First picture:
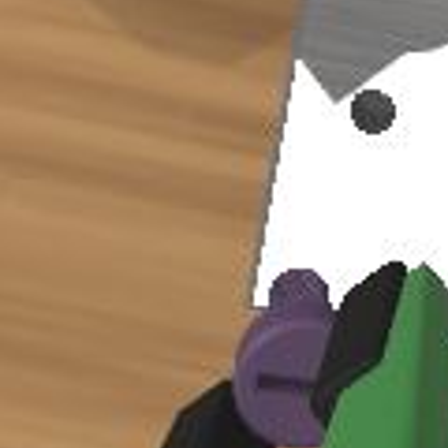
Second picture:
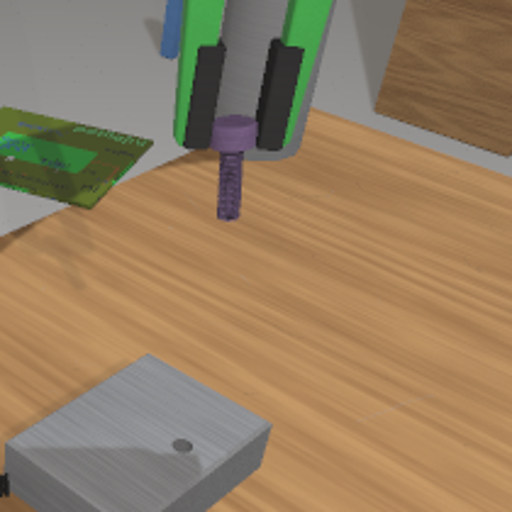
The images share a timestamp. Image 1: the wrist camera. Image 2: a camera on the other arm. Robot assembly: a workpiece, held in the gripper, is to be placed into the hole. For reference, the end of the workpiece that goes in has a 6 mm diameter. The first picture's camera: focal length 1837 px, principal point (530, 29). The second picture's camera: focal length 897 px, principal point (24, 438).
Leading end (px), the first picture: (299, 294)
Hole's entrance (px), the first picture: (373, 111)
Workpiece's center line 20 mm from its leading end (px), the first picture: (302, 369)
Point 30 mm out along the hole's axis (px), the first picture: (348, 163)
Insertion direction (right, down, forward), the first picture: [0.02, -0.17, 0.99]
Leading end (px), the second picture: (228, 217)
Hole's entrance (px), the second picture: (182, 445)
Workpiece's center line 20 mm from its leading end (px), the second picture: (232, 139)
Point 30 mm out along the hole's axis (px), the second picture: (198, 369)
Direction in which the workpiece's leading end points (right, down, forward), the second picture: [0.08, 0.80, 0.59]
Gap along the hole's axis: 78 mm
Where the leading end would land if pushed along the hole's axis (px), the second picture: (182, 442)
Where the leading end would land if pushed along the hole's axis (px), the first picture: (378, 119)

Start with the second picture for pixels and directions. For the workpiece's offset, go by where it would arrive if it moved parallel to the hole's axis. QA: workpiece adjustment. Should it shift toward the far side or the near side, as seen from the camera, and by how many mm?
Near side, 1 mm

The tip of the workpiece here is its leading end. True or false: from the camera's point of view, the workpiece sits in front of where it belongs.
False

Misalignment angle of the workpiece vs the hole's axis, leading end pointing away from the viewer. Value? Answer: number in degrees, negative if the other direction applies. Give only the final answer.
-3.6

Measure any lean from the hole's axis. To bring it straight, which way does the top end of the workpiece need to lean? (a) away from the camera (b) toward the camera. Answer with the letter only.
b

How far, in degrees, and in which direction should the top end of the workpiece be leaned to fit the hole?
8.1° to the right

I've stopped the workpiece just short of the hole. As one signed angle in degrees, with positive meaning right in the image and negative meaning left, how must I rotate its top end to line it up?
8.1°
